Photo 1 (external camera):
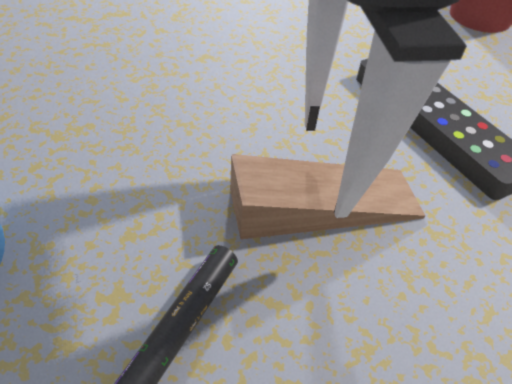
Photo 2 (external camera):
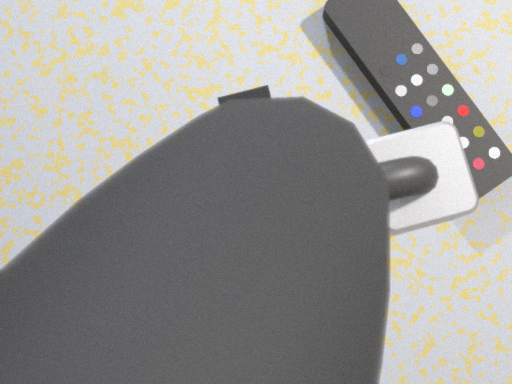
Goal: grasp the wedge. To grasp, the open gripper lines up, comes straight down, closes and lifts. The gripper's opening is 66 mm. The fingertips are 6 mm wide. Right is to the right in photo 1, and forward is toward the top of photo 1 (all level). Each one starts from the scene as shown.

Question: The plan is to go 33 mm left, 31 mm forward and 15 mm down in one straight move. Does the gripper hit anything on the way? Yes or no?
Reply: Yes

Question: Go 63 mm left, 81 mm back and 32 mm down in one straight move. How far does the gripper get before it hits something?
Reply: About 33 mm

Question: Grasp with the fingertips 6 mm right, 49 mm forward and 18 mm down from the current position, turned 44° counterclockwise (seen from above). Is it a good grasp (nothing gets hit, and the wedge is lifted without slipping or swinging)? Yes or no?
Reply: No

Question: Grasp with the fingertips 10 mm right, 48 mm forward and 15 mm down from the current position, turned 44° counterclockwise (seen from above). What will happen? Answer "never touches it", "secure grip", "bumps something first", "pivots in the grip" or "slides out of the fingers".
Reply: never touches it

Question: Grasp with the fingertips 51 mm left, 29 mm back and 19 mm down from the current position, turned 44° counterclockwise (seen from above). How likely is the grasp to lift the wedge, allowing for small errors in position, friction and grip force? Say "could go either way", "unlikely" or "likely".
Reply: unlikely

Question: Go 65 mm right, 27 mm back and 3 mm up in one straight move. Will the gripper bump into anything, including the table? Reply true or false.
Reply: false

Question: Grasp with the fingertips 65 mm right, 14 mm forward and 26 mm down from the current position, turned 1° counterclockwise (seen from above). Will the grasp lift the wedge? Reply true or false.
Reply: false

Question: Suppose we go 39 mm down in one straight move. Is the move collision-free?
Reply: No.

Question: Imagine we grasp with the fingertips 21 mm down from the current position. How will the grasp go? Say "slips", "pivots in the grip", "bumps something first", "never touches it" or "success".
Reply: success

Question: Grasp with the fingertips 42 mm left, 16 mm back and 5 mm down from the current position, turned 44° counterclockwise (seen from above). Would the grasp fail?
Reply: Yes

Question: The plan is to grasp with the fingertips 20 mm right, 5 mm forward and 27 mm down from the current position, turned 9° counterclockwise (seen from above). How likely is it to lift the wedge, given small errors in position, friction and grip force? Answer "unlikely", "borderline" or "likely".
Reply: likely

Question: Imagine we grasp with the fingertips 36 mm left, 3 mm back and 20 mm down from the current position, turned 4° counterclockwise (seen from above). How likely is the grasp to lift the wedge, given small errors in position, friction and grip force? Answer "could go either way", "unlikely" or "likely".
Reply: likely

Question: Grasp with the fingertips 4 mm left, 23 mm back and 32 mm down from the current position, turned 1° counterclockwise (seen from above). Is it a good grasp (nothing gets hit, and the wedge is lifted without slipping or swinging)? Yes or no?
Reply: No

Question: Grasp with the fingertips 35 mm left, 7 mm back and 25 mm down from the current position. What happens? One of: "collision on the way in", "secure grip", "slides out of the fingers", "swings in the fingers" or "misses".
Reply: secure grip
